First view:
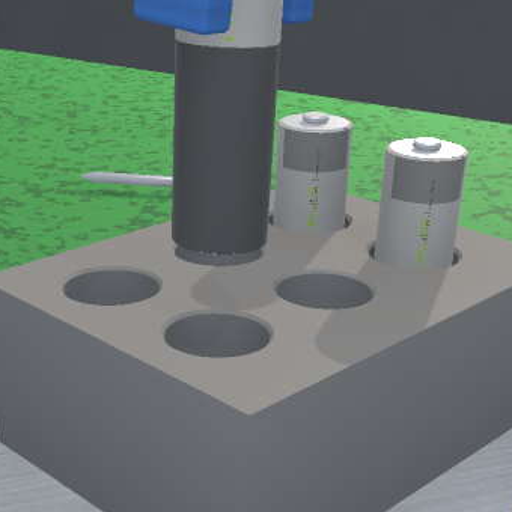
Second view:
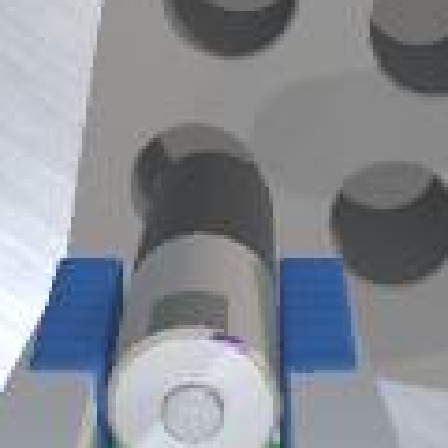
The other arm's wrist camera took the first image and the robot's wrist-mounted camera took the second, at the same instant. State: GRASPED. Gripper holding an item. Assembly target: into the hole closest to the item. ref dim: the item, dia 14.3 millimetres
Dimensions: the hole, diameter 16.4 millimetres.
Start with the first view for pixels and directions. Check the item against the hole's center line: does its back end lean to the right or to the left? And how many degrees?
Right, 1 deg

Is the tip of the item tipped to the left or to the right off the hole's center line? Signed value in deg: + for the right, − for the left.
-1

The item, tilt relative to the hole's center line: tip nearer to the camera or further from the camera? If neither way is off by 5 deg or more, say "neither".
neither

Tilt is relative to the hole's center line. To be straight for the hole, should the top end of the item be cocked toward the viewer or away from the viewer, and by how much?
Toward the viewer, 2°

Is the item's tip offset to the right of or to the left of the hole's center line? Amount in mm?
Right, 0.1 mm

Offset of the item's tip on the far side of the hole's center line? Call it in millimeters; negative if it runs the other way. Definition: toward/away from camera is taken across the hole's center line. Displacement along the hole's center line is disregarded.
3.8

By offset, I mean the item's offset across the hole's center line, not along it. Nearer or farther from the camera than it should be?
farther
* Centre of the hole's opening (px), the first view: [217, 332]
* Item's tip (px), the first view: [219, 240]
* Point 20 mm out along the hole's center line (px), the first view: [219, 204]
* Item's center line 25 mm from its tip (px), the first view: [226, 64]
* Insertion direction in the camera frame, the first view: [-0.01, 0.86, 0.52]
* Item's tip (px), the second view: [210, 209]
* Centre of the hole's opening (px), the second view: [194, 190]
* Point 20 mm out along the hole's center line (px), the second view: [177, 247]
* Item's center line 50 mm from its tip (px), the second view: [193, 409]
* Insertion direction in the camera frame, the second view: [0.05, -0.35, 0.94]
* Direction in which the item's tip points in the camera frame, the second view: [0.00, -0.35, 0.94]
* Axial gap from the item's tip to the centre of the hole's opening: 13.2 mm
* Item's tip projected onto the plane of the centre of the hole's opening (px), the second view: [219, 174]
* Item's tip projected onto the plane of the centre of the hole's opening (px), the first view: [217, 321]

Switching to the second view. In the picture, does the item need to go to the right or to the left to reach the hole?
It needs to go to the left.

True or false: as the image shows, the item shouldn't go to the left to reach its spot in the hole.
False
